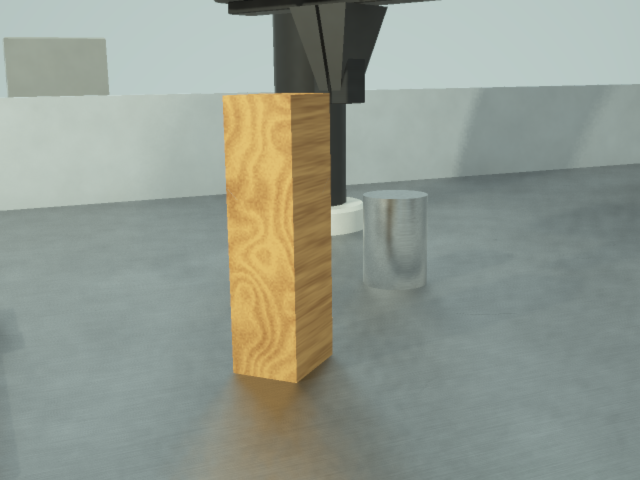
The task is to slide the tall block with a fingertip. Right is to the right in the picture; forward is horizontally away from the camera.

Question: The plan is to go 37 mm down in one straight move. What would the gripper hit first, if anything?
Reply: Nothing
